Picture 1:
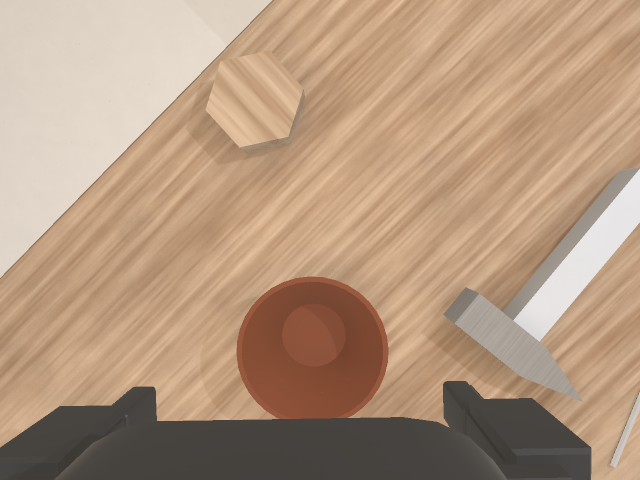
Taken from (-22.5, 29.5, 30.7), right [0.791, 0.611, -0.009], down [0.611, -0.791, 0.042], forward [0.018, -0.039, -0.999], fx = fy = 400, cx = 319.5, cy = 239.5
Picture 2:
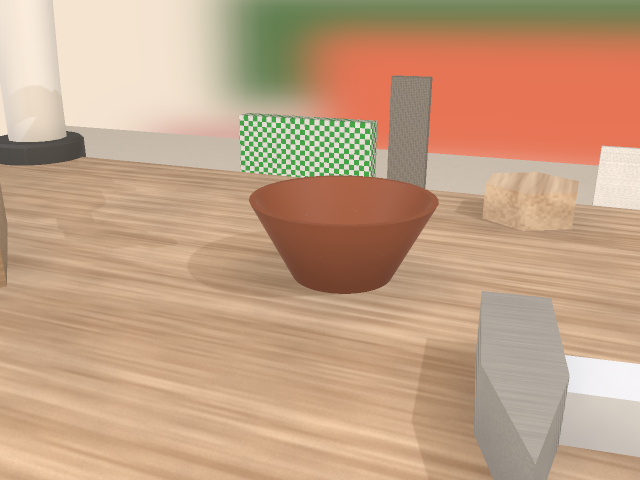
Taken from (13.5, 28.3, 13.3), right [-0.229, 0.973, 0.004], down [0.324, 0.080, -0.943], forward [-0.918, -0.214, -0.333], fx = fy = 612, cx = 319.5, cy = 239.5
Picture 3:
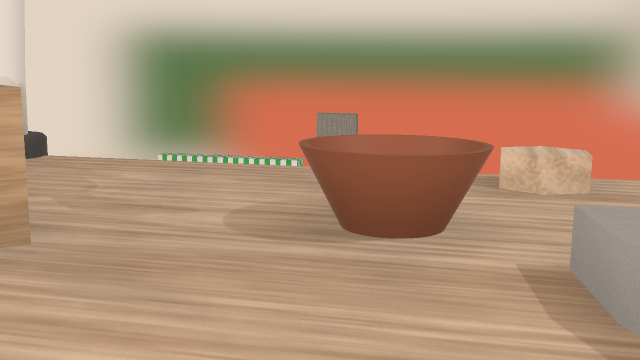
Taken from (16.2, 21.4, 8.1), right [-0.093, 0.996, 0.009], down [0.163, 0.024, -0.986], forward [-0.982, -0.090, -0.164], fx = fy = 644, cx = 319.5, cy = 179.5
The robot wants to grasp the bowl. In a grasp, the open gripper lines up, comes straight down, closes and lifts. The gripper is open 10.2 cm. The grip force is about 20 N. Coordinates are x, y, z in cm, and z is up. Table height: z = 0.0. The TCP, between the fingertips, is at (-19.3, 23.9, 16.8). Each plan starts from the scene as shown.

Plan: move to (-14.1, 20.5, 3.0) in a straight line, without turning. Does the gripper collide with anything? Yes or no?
Yes

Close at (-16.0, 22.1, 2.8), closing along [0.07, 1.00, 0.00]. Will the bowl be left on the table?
No.

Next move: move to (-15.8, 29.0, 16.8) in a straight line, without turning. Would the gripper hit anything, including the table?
No.

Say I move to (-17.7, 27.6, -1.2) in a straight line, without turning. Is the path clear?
No

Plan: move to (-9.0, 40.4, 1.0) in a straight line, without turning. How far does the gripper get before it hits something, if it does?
About 23.4 cm
